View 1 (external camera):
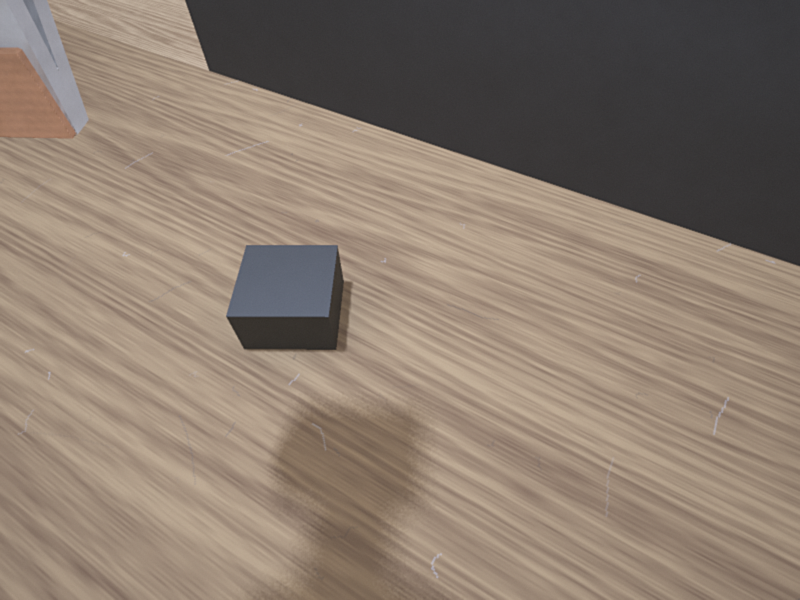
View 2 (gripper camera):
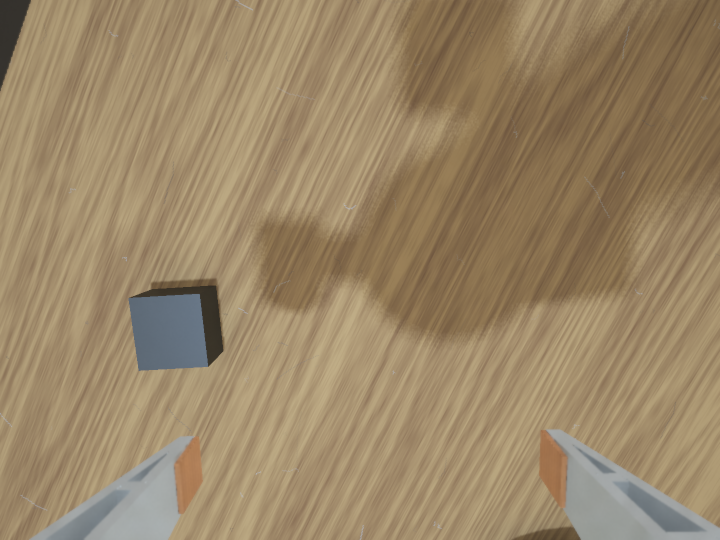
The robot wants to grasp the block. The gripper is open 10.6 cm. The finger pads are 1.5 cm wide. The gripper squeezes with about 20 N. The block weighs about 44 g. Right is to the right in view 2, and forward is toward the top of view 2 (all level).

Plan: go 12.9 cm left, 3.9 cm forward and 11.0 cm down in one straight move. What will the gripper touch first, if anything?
Nothing
